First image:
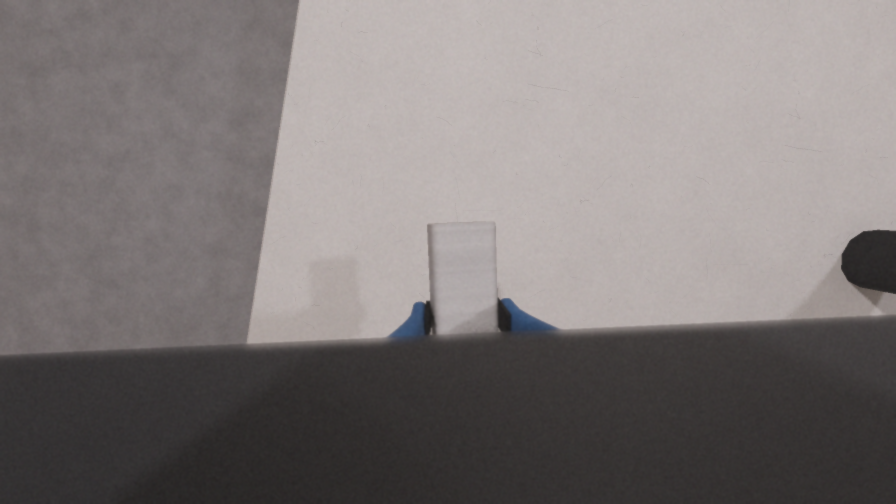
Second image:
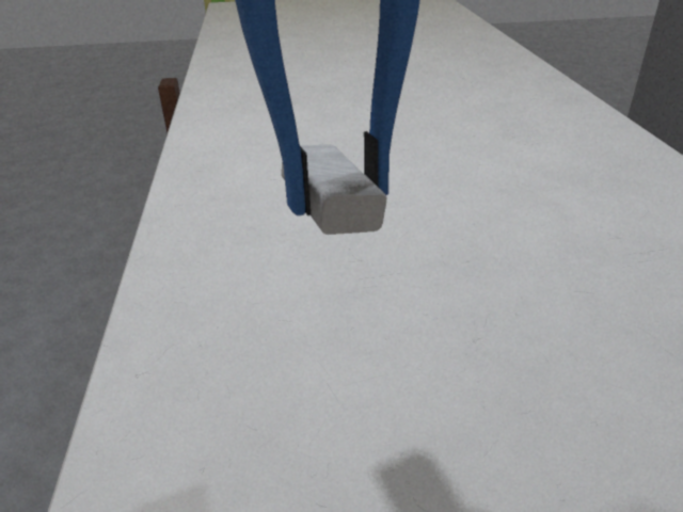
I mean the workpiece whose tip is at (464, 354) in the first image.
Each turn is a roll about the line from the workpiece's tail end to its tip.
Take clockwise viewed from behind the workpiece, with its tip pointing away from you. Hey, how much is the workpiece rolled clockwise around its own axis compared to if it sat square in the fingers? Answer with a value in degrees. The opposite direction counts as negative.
-10
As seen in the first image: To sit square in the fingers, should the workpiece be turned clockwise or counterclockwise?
Clockwise
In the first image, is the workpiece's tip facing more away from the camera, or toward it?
Away
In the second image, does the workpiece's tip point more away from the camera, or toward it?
Toward
